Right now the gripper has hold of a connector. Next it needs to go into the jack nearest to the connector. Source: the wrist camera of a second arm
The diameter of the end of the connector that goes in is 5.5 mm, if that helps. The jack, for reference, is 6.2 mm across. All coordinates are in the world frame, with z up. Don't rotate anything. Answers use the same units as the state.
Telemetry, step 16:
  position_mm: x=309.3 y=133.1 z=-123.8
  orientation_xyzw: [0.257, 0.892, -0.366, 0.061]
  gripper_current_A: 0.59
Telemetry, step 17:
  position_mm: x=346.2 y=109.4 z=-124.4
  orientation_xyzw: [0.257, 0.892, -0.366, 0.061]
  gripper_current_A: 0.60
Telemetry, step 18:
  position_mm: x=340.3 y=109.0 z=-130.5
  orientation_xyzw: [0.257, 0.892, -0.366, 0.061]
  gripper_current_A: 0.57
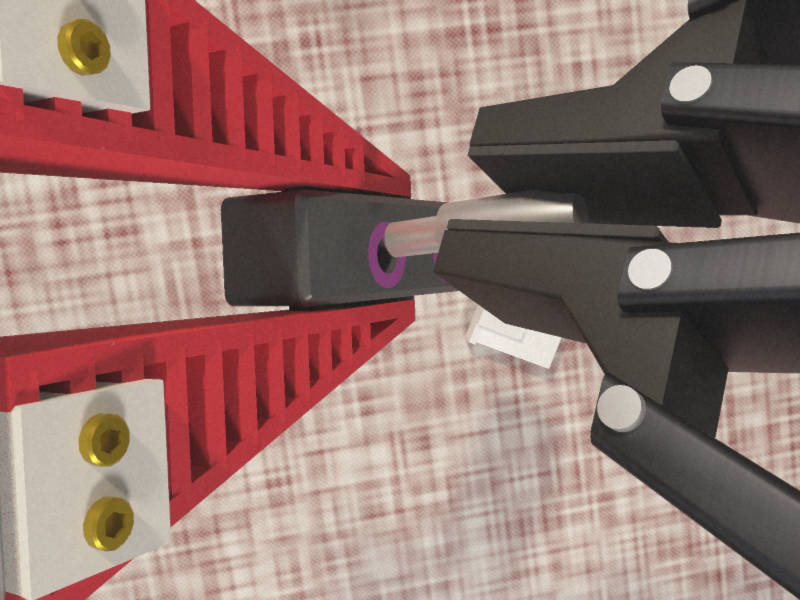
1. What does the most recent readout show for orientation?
[0.257, 0.892, -0.366, 0.061]
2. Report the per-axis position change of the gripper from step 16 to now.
x=31.0 y=-24.1 z=-6.7
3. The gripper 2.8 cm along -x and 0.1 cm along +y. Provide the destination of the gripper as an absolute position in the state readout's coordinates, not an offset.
x=312.3 y=110.0 z=-130.5
